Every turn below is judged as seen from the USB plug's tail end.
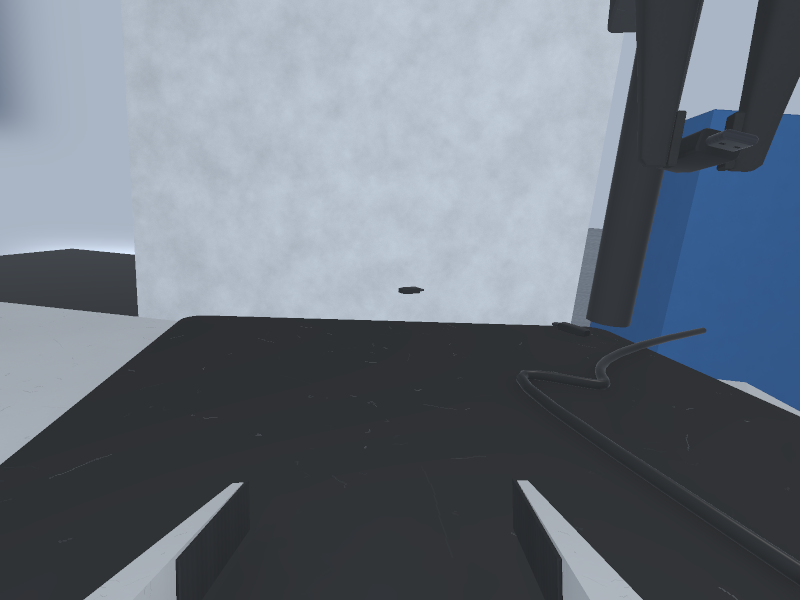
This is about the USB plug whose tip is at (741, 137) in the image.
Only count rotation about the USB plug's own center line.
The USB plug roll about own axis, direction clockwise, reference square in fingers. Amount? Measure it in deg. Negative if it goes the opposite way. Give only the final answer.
-10
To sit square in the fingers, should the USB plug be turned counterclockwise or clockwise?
clockwise
